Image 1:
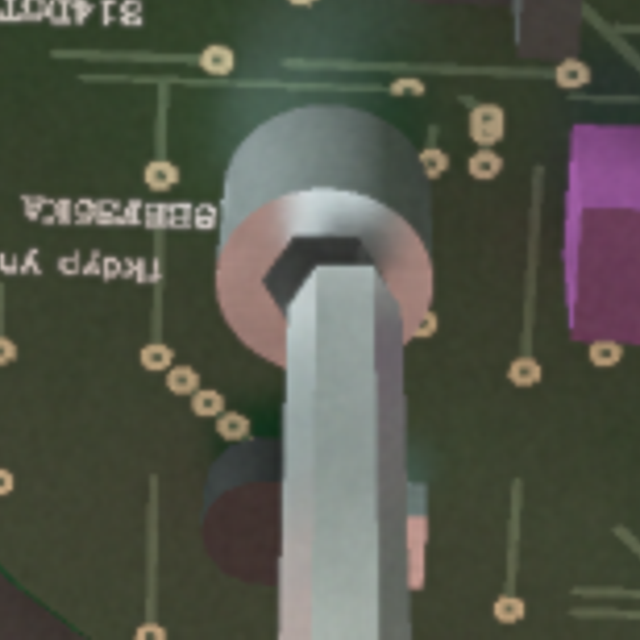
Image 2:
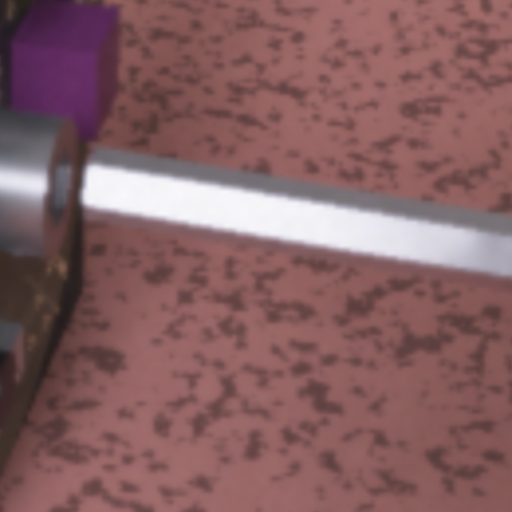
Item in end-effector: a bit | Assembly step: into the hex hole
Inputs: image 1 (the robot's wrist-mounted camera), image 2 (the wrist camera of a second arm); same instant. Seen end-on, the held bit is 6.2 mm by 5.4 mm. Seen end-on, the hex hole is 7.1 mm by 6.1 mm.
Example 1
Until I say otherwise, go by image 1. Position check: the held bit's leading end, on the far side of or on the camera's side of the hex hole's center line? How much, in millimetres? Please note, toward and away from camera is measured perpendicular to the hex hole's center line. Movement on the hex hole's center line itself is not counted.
0.3 mm to the camera's side

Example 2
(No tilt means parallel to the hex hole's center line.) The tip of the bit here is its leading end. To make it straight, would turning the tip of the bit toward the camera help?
No

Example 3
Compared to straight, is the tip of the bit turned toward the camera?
Yes
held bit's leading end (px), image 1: (345, 303)
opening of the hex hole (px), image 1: (324, 282)
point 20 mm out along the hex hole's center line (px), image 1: (316, 527)
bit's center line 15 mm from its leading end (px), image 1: (345, 493)
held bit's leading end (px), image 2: (87, 182)
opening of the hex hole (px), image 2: (60, 188)
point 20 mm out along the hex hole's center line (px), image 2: (283, 222)
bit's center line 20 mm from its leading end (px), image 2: (311, 220)
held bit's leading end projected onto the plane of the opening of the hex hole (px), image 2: (63, 179)
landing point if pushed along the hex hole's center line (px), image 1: (345, 279)
